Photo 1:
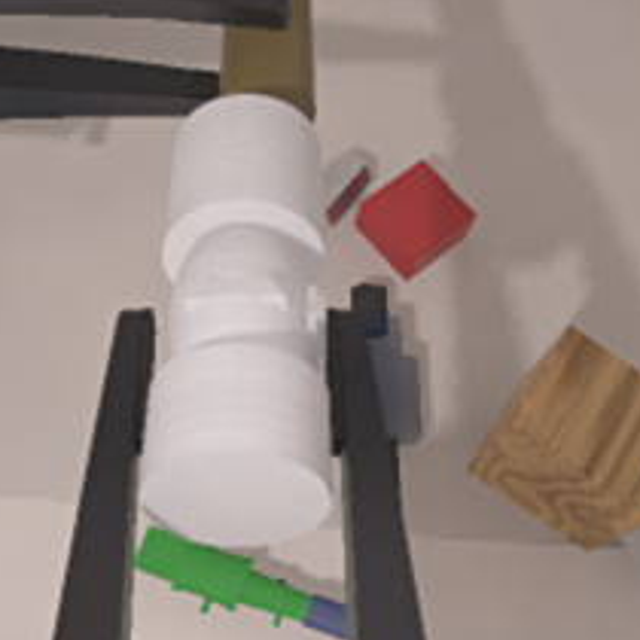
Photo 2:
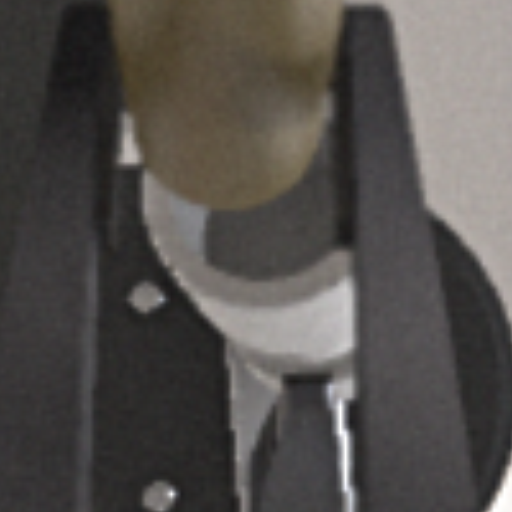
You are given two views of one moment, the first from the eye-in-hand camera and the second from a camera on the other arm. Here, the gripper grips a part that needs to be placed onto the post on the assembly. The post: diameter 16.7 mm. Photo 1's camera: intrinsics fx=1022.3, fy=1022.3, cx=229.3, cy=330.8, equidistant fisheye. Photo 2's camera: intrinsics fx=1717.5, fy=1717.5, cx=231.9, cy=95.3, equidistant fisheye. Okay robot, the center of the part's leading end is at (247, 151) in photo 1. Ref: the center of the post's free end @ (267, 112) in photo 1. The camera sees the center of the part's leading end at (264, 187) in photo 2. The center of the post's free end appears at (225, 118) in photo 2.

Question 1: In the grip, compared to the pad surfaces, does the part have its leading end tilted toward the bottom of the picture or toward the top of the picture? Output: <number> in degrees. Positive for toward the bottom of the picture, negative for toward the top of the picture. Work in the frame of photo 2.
-1
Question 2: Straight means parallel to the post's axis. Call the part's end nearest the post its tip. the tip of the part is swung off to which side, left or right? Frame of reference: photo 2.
left
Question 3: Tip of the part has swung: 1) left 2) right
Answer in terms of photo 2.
1
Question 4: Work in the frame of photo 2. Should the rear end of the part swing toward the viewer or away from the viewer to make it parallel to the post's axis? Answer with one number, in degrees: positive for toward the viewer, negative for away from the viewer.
+1
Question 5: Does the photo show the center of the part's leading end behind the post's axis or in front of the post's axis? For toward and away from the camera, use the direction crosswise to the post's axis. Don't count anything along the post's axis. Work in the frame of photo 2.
in front
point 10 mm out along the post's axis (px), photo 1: (266, 155)
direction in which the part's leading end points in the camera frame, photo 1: [0.03, -0.77, 0.64]
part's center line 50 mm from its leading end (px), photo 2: (312, 295)
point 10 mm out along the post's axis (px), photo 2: (225, 151)
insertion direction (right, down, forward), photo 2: [0.01, -0.32, -0.95]
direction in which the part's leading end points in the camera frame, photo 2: [-0.13, -0.31, -0.94]
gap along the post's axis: 12.3 mm
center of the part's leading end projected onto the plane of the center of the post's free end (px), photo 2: (267, 149)
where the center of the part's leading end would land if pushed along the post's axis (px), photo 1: (248, 97)
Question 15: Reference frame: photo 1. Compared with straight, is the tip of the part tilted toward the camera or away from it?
The tip is tilted 8° away from the camera.
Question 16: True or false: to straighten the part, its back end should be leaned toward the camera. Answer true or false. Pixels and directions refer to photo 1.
false
